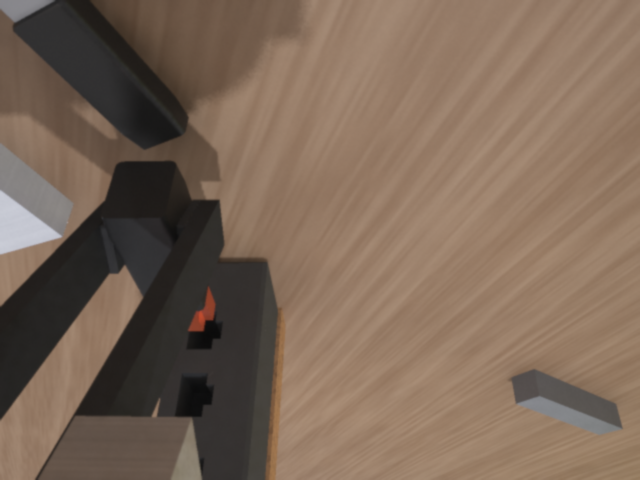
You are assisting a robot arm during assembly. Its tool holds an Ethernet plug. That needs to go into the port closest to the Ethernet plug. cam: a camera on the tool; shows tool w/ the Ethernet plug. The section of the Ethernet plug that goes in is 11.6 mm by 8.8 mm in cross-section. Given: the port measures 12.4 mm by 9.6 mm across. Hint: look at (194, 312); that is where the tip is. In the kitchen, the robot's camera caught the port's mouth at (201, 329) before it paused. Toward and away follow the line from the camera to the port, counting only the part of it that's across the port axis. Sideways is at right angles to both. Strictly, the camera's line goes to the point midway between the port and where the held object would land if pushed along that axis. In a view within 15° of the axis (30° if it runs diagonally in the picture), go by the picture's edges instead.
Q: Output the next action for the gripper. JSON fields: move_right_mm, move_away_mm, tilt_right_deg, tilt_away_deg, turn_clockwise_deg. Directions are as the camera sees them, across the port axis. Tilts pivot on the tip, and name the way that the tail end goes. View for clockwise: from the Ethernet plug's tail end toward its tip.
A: {"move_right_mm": -0.2, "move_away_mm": -0.3, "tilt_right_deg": 0, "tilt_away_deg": 0, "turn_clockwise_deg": 0}
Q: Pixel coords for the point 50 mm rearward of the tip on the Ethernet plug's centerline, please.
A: (143, 196)
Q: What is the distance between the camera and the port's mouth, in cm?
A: 17.8 cm
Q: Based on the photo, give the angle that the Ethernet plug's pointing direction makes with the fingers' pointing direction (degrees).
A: 62 degrees
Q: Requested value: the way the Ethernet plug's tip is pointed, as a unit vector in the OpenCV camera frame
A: [0.05, 0.59, 0.81]
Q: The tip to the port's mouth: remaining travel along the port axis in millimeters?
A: 9.9 mm
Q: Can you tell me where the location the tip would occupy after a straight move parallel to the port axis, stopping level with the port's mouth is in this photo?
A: (202, 328)
